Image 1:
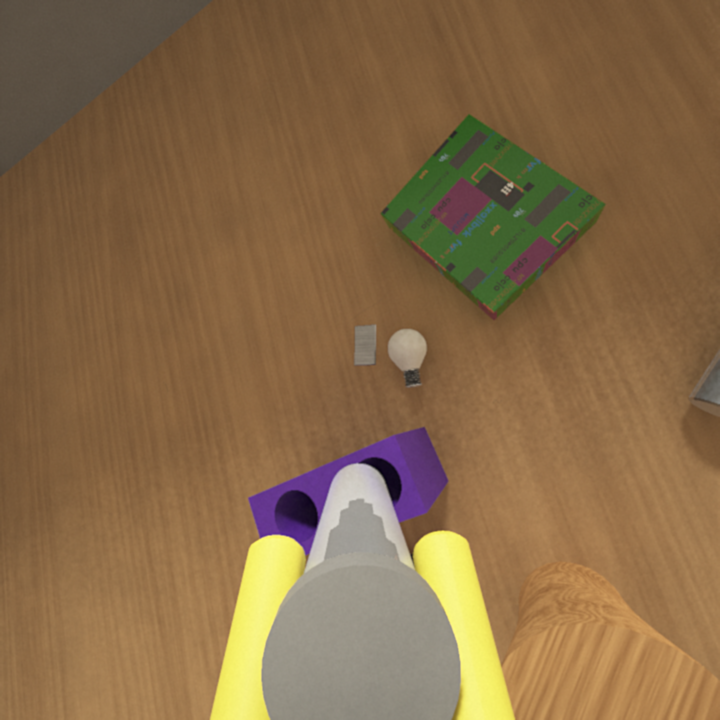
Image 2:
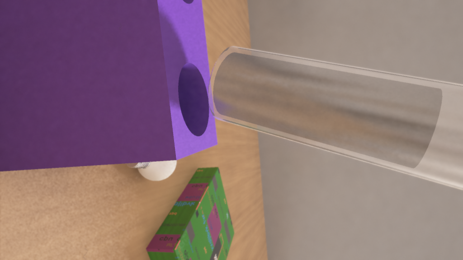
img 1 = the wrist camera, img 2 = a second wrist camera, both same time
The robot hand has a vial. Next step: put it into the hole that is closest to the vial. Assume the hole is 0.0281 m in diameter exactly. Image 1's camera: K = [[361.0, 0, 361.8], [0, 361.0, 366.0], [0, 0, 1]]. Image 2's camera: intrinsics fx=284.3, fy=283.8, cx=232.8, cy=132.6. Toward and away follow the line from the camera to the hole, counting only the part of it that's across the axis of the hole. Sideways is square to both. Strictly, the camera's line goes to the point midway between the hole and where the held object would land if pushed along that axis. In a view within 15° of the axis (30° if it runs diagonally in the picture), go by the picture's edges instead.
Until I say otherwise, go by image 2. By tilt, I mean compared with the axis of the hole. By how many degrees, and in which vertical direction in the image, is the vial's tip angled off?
19° up
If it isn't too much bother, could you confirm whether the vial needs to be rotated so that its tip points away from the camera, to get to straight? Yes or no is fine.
No
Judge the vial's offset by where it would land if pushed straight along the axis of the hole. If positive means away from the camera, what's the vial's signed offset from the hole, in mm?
+1 mm
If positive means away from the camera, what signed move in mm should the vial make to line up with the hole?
-1 mm
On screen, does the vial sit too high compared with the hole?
Yes
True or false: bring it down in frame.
True
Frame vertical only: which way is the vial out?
Toward the top
